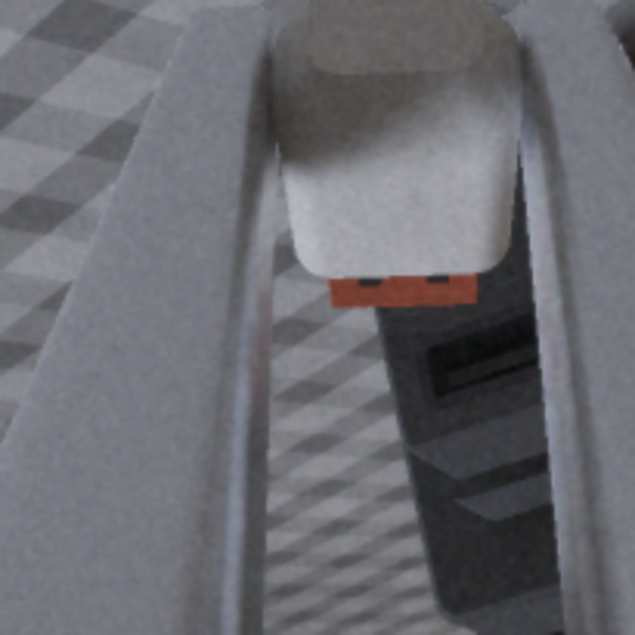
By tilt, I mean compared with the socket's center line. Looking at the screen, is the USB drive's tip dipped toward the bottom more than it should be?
Yes
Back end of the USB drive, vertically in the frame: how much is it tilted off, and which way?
4°, up
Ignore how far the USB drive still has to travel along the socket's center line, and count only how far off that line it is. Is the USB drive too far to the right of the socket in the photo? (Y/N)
Y
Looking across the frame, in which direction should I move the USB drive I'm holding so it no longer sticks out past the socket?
To the left.
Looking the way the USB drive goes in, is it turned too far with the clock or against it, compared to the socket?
With it
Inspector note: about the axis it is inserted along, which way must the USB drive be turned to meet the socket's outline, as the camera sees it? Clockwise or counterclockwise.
counterclockwise
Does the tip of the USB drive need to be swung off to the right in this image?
Yes.
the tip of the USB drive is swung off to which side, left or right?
left
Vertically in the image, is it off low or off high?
Low
